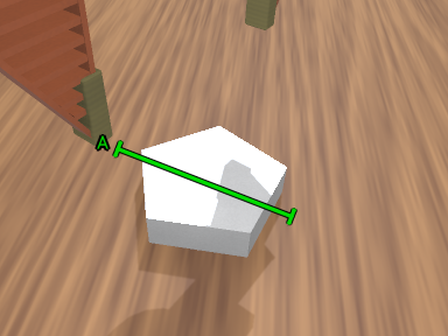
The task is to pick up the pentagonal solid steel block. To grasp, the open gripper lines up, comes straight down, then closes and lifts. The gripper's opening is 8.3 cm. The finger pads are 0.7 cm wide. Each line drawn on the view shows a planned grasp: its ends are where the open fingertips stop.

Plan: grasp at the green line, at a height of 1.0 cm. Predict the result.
It's held firmly, and lifts cleanly.
